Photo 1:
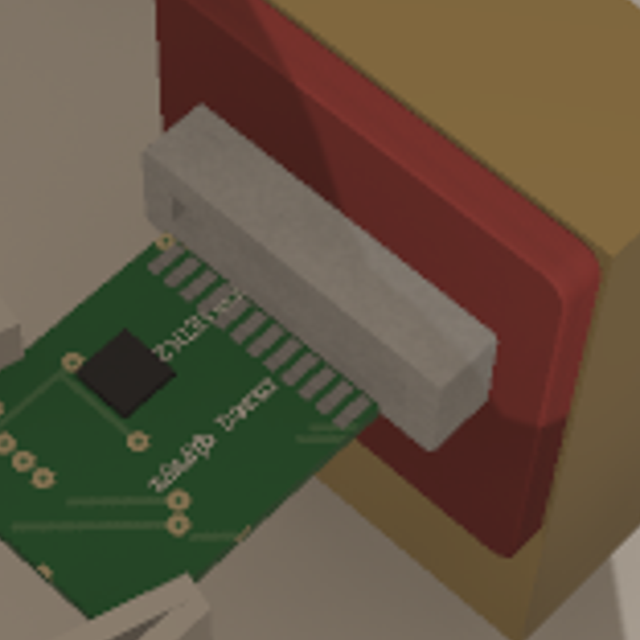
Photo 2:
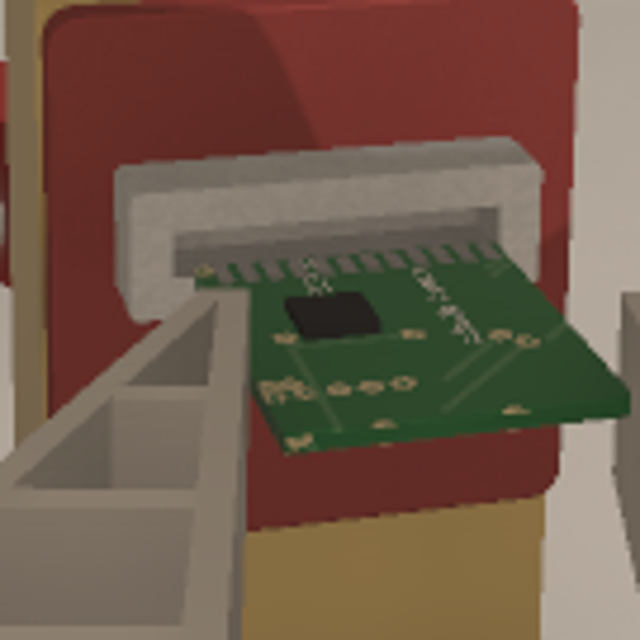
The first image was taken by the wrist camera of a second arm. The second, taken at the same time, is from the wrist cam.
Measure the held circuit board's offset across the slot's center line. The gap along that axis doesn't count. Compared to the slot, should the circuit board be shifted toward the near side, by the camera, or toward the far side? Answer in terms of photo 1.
Toward the near side, 1.0 mm.
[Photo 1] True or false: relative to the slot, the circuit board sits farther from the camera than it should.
True
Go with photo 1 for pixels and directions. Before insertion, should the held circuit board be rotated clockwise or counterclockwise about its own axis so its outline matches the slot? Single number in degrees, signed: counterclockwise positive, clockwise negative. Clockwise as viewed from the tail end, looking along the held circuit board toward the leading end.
0.0
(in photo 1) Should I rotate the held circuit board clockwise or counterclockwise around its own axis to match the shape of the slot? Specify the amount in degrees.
0.0 deg
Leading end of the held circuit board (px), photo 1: (272, 320)
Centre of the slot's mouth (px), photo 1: (285, 300)
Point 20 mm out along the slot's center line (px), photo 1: (118, 447)
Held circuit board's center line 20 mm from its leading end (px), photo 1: (104, 467)
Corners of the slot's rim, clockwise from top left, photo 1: (171, 194), (406, 385), (404, 409), (172, 220)
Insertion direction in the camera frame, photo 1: [0.70, -0.63, 0.35]
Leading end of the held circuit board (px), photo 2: (346, 262)
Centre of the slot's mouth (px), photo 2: (339, 241)
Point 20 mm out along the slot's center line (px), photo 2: (411, 340)
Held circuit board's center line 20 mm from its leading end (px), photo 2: (419, 364)
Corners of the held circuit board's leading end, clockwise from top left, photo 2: (193, 266), (494, 240), (493, 258), (193, 285)
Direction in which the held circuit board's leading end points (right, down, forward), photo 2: [-0.26, -0.24, 0.93]
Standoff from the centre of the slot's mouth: 1.8 mm
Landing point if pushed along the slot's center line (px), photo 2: (340, 254)
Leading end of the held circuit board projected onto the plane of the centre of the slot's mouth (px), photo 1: (286, 308)
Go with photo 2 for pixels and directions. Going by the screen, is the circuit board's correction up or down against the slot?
The correction is up on the screen.
